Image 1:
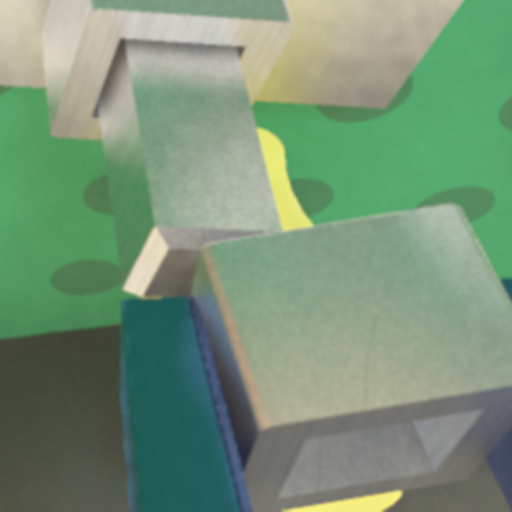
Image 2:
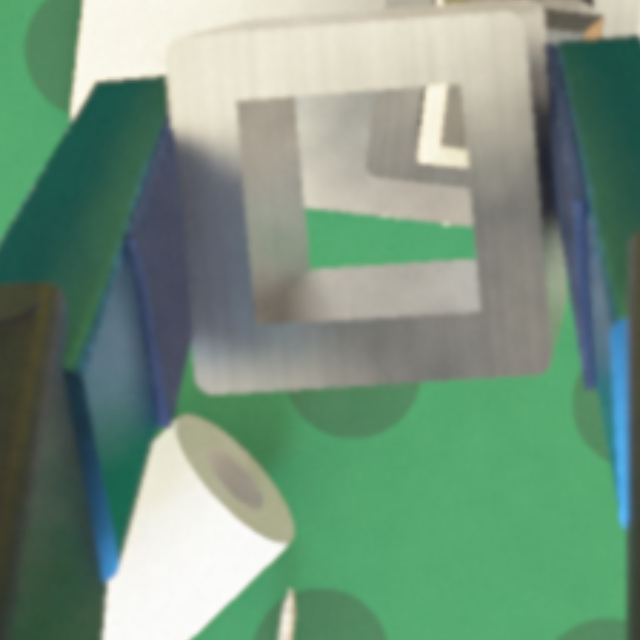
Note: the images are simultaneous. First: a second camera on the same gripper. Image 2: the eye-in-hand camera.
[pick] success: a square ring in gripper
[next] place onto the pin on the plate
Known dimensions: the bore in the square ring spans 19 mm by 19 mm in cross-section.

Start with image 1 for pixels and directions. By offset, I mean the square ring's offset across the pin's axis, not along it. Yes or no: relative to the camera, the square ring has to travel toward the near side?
No
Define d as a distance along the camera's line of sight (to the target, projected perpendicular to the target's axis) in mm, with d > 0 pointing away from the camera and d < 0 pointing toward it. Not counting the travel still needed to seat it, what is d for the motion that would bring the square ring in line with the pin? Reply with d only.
3
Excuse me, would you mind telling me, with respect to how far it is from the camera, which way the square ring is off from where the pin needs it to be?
Too near the camera
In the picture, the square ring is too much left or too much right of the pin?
Too much right
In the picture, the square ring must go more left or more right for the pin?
More left
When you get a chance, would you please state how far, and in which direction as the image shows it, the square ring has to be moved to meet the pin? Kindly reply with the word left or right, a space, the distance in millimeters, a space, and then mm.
left 13 mm
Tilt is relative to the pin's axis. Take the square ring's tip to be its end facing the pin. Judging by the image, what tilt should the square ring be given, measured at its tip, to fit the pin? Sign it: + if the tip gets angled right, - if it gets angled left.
6°
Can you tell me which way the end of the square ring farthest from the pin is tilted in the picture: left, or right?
Right
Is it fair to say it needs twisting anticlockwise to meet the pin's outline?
No
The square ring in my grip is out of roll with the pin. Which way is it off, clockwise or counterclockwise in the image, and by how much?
Counterclockwise, by 12°.
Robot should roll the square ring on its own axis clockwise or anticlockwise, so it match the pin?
clockwise
